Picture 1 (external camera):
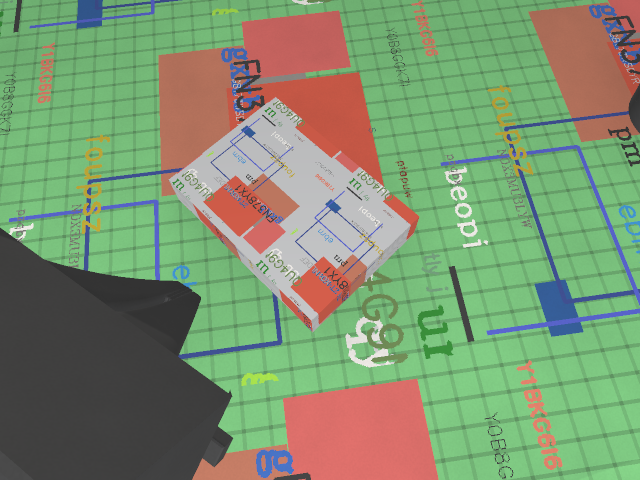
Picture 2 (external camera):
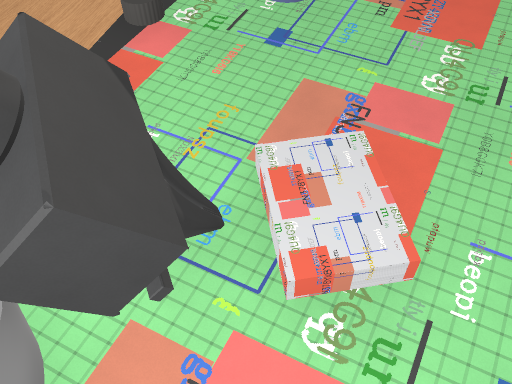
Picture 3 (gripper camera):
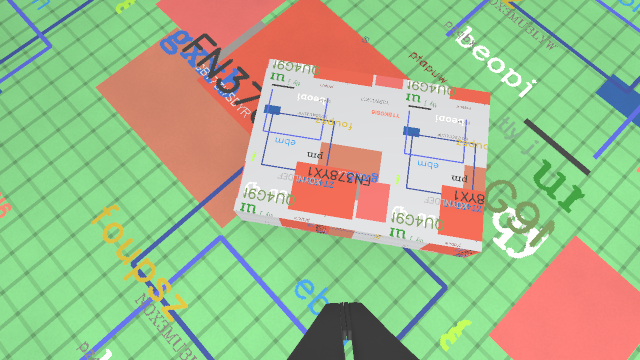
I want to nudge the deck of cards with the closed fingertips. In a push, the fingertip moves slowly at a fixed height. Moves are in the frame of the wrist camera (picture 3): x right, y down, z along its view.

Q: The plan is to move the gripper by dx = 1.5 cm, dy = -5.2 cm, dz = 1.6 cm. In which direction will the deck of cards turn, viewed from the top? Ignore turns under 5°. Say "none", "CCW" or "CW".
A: CCW

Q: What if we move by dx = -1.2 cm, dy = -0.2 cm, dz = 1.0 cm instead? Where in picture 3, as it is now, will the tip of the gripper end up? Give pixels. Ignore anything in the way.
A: (312, 292)

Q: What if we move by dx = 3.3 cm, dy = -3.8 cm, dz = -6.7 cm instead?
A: (519, 216)
